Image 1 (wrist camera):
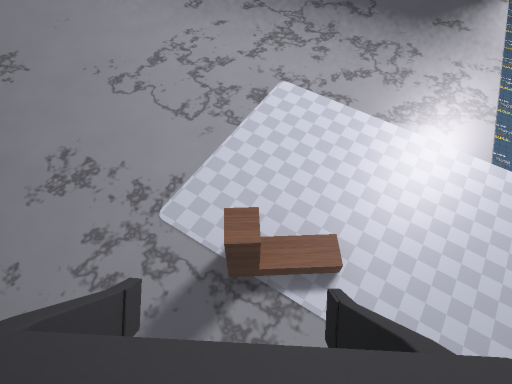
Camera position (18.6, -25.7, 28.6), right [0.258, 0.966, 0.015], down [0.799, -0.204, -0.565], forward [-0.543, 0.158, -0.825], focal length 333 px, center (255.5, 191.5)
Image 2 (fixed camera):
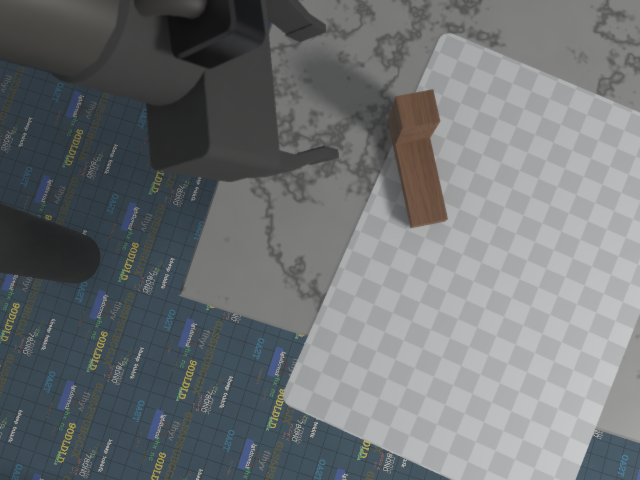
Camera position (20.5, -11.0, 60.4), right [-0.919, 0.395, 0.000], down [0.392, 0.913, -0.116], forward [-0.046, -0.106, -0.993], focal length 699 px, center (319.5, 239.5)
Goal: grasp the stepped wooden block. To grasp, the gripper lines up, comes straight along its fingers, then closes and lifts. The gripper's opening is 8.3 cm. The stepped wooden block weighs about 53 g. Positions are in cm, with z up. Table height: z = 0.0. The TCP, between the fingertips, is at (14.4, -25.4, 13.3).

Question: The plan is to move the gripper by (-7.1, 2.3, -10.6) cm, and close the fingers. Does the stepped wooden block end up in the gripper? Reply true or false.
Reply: true

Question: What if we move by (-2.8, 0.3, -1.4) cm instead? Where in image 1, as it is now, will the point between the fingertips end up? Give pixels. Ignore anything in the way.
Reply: (227, 263)

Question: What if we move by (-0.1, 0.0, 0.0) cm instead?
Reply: (232, 305)

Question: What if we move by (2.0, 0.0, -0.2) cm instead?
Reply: (243, 355)

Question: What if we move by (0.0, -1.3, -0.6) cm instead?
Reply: (206, 319)

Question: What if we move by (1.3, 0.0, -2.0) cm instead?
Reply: (240, 346)

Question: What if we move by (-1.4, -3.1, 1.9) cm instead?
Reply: (149, 280)

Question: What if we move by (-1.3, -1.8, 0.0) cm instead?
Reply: (189, 290)

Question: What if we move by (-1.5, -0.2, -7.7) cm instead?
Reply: (230, 319)
